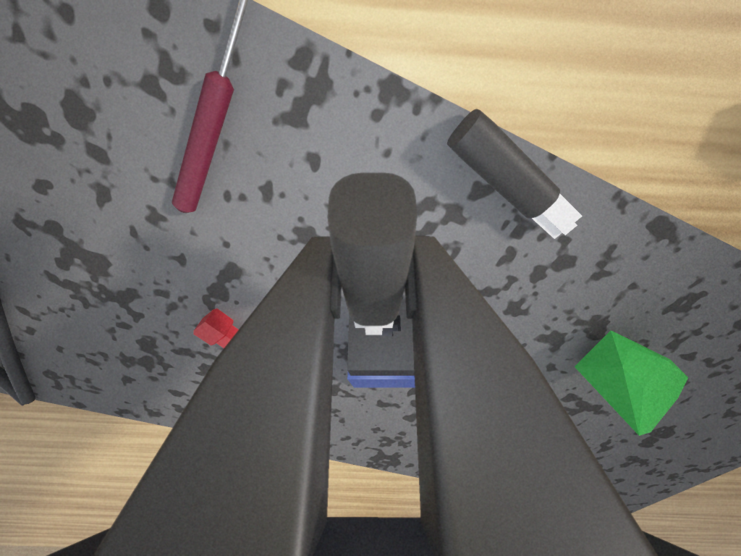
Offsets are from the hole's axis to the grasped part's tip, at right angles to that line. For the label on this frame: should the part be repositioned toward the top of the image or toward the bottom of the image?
Top

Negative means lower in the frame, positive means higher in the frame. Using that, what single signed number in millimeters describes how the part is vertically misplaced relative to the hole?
-7 mm

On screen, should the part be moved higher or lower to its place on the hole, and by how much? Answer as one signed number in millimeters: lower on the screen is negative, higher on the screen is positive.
+7 mm

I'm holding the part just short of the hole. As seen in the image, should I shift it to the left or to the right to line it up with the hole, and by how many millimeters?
To the right, 5 mm
